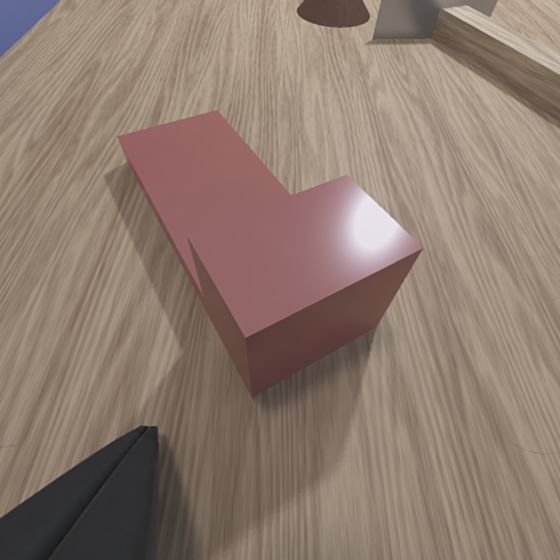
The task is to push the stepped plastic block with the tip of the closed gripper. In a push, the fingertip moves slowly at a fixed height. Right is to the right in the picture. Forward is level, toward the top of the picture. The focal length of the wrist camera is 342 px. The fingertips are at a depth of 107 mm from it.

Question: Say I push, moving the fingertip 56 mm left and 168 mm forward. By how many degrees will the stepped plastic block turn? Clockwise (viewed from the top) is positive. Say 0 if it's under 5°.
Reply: 0

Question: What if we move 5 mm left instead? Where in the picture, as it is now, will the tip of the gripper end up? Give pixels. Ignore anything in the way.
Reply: [134, 432]

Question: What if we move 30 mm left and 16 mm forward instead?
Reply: [68, 380]
